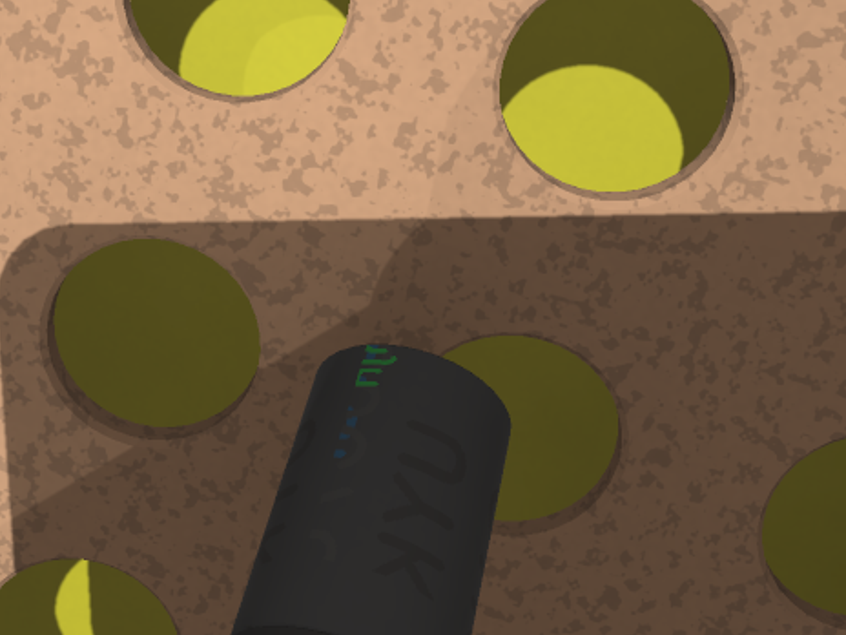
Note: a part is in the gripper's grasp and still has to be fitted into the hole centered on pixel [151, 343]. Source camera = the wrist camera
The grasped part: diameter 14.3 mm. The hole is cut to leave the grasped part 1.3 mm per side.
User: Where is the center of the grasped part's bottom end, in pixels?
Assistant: (412, 401)
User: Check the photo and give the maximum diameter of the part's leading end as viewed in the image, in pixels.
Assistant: 202
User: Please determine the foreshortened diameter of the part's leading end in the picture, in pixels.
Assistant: 105
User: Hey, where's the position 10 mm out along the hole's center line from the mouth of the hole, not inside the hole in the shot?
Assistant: (120, 409)
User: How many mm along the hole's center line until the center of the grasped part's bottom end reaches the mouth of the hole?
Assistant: 7 mm
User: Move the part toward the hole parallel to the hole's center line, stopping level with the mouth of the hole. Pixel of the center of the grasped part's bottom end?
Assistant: (414, 357)
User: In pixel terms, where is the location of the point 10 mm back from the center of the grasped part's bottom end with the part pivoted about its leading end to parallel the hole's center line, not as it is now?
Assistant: (410, 480)
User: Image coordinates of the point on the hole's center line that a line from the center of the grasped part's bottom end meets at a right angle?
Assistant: (132, 385)
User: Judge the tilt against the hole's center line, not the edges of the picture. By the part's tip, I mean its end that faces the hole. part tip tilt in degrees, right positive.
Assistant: 5
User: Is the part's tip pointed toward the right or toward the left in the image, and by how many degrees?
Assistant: Toward the right, 5°
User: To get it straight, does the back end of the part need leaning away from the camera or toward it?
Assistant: Toward the camera
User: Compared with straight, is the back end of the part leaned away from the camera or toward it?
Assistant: Away from the camera
